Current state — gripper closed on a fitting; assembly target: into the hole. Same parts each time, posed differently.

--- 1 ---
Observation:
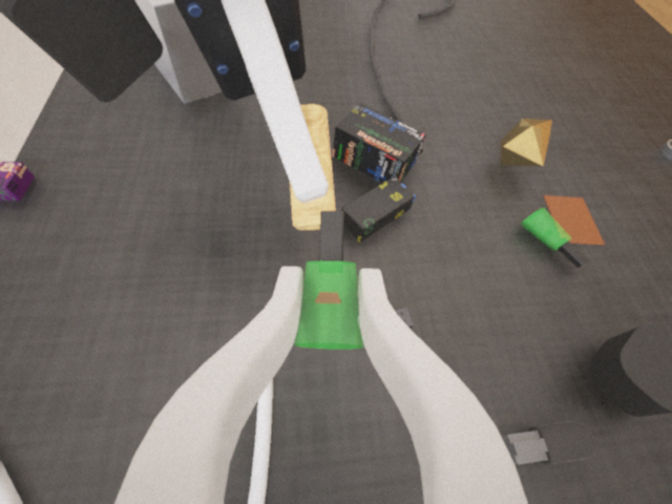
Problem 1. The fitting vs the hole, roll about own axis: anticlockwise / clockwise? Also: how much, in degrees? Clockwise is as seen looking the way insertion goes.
4 degrees anticlockwise

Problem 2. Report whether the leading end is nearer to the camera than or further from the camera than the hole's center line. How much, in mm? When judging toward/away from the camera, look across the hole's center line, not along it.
26 mm nearer

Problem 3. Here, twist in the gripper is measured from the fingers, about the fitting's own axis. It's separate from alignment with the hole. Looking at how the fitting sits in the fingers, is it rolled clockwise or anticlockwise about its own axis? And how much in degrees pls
4 degrees anticlockwise
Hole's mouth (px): (316, 226)
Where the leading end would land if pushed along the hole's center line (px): (332, 209)
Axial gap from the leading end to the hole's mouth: 1 mm

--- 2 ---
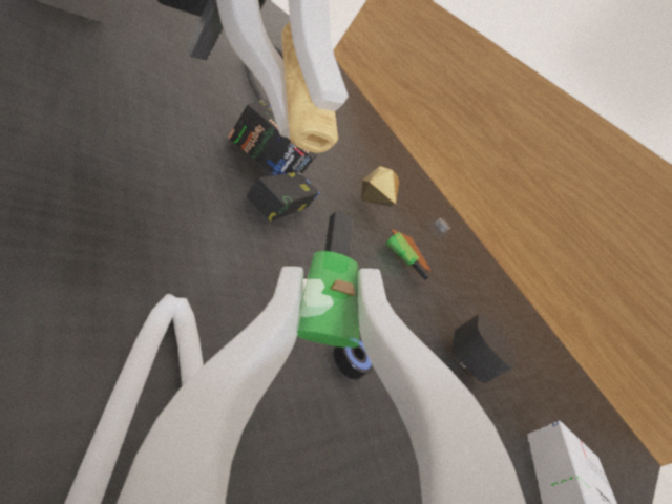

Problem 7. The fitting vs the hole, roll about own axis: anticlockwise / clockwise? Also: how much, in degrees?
7 degrees anticlockwise

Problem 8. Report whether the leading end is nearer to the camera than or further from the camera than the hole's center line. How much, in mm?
5 mm further

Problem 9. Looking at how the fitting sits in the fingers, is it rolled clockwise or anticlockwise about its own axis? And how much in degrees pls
31 degrees clockwise
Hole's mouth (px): (315, 142)
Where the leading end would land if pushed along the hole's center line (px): (332, 147)
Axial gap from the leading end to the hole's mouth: 28 mm

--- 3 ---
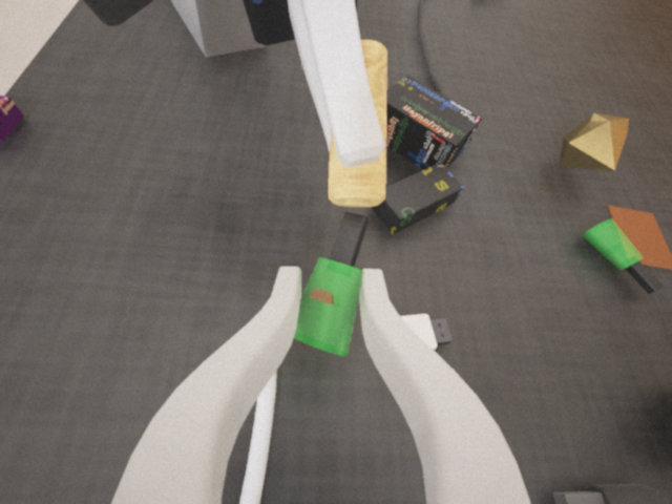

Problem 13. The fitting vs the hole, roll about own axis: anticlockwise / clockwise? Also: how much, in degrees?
24 degrees anticlockwise

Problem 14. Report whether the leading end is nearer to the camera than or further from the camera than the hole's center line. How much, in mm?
6 mm further

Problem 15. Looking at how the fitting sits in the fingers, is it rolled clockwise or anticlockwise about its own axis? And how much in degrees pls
24 degrees anticlockwise
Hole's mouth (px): (358, 202)
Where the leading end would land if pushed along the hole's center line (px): (357, 207)
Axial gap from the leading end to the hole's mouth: 3 mm
